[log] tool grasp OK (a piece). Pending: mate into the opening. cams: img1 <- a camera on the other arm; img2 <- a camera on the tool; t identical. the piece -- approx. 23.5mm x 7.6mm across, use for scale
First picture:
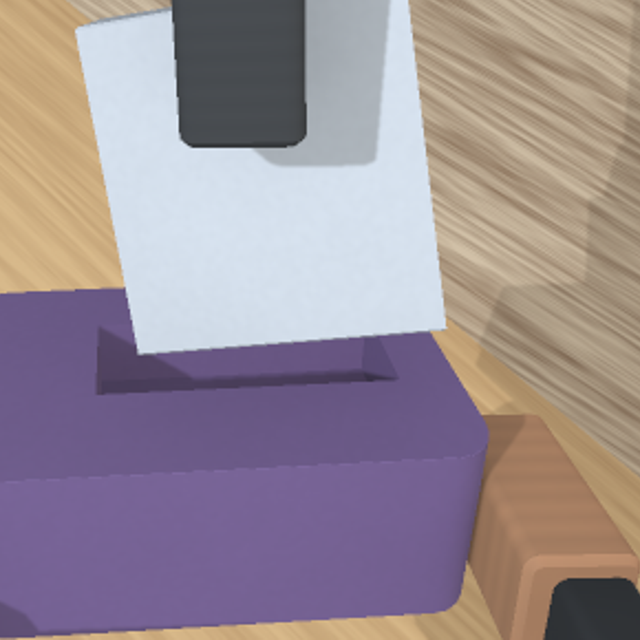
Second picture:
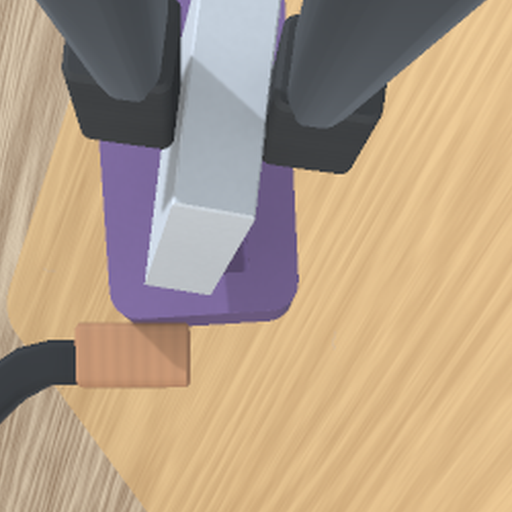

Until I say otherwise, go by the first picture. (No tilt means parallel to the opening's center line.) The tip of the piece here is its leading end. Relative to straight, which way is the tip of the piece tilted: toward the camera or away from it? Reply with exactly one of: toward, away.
toward
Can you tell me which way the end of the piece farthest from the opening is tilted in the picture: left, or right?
Left
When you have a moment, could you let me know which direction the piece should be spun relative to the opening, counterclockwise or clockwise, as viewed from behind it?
Counterclockwise
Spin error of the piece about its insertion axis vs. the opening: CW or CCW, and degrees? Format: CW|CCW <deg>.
CW 11
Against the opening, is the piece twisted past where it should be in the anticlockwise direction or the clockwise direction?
clockwise
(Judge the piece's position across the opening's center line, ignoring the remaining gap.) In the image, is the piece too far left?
No
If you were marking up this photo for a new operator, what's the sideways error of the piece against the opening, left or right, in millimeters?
Right, 3.7 mm
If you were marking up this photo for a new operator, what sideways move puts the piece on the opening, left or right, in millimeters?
Left, 3.7 mm
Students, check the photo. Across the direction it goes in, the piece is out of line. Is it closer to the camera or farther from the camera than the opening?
Closer
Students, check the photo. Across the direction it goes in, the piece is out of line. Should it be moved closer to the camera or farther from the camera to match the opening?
Farther
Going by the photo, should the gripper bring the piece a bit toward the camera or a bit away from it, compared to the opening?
A bit away from the camera, 1.2 mm.
